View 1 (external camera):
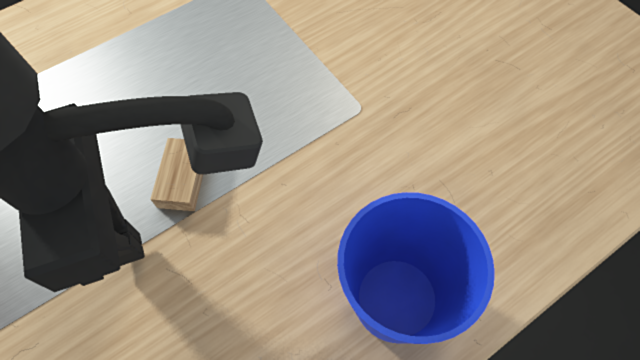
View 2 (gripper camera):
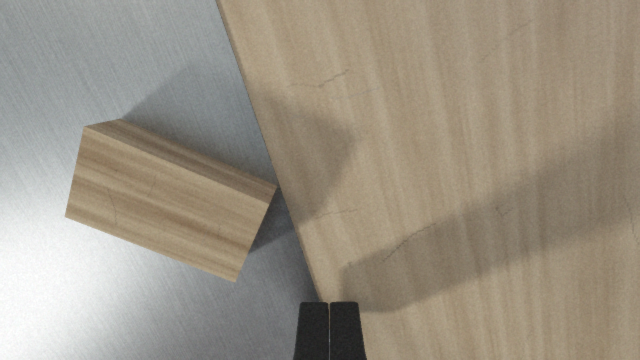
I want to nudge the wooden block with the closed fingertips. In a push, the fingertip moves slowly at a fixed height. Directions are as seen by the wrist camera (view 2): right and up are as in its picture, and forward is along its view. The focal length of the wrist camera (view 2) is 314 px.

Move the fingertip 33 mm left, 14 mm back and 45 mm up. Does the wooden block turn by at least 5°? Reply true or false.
true

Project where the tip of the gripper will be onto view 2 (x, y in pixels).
[226, 203]

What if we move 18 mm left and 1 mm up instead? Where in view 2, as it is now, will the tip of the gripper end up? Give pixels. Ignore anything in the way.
[280, 321]
